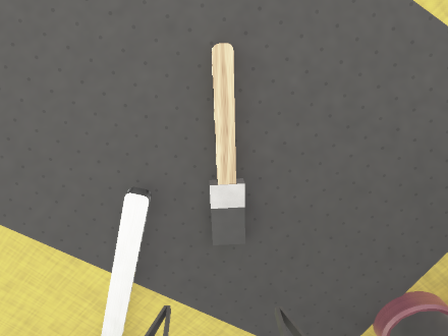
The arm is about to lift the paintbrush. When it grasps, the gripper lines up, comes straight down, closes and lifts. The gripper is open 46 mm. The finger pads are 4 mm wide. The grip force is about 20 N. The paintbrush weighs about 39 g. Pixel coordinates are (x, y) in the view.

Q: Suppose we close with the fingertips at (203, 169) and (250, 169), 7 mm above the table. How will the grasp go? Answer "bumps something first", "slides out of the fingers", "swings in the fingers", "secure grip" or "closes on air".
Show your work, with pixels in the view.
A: Way in: clear.
The fingers overlap it by 5 mm from their tips.
Width at the pads: 17 mm
Once gripped, the pads press on it head-on.
Weight: about 39 g
Center of mass: (226, 169), 0 mm horizontally from the middle of where it's gripped
The pads can hold that.
Answer: secure grip
